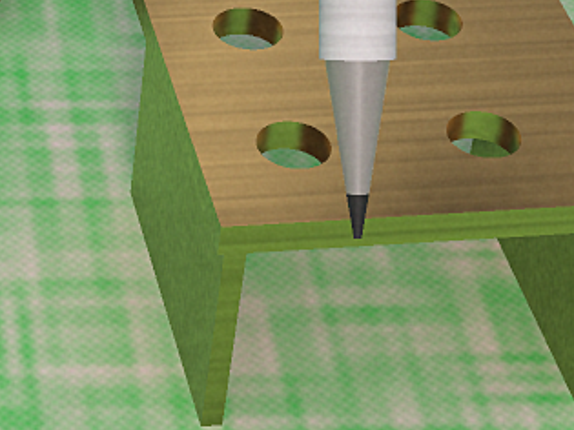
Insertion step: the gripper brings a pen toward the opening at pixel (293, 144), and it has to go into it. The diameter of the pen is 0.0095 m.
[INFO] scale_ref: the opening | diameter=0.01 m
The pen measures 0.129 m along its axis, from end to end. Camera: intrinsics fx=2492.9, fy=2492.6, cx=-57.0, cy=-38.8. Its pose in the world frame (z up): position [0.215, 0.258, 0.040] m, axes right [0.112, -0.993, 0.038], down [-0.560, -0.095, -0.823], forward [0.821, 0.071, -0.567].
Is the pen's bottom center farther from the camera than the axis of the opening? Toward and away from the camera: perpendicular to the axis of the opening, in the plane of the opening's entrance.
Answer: No
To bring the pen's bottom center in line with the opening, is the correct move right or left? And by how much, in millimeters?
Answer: Left, 9.9 mm
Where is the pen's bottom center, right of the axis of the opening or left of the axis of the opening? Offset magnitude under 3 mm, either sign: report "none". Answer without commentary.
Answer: Right
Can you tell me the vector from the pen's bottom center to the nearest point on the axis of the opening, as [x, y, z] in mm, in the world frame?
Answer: [20.5, 7.6, 0.0]
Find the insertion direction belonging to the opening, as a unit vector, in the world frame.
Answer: [0.00, 0.00, -1.00]
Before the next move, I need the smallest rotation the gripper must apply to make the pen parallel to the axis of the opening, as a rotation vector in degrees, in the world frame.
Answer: [6, -33, 0]
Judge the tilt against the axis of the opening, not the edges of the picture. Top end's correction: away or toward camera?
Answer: toward
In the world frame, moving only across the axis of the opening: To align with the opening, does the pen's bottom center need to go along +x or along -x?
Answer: +x
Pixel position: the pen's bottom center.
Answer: (357, 238)
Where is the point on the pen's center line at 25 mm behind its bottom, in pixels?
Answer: (357, 38)
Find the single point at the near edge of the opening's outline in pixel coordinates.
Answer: (289, 167)
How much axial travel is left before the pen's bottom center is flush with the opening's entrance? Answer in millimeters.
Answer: 2.3 mm
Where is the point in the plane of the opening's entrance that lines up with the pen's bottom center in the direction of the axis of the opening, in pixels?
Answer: (355, 252)
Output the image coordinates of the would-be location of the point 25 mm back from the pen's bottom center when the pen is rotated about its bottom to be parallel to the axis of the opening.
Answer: (385, 79)
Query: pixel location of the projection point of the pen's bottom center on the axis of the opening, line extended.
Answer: (295, 131)
